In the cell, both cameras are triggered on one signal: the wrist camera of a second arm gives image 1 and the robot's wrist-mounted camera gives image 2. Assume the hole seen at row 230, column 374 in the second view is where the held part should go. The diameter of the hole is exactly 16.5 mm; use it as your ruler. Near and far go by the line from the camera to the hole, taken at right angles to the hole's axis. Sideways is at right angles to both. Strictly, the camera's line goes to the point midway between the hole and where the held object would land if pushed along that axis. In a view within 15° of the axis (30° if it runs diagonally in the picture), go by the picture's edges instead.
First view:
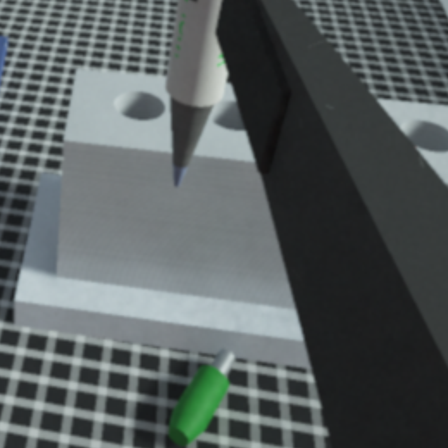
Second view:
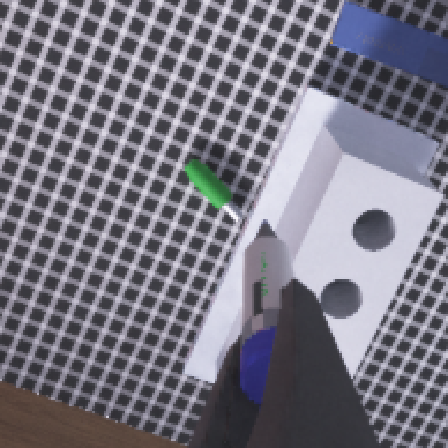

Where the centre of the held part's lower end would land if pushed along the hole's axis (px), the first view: (176, 188)
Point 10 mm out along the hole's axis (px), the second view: (380, 240)
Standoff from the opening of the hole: 1 mm
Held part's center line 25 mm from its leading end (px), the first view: (189, 114)
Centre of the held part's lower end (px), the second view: (264, 221)
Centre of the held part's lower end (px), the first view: (176, 185)
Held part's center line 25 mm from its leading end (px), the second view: (266, 248)

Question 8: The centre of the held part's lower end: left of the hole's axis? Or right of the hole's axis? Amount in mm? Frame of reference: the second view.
36 mm left

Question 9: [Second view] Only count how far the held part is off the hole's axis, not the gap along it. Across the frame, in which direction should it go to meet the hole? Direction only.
right

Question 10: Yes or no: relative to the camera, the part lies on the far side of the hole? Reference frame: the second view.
No
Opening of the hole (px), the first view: (140, 105)
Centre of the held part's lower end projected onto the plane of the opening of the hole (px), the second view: (264, 220)

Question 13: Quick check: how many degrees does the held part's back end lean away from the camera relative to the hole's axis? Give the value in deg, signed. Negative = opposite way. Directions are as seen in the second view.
+1
